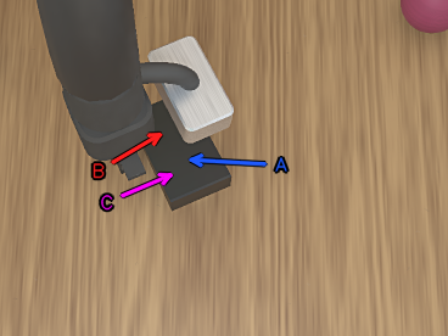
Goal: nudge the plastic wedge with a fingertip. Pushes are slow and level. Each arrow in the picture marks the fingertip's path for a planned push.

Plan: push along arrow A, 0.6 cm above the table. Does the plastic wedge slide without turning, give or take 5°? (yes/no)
yes
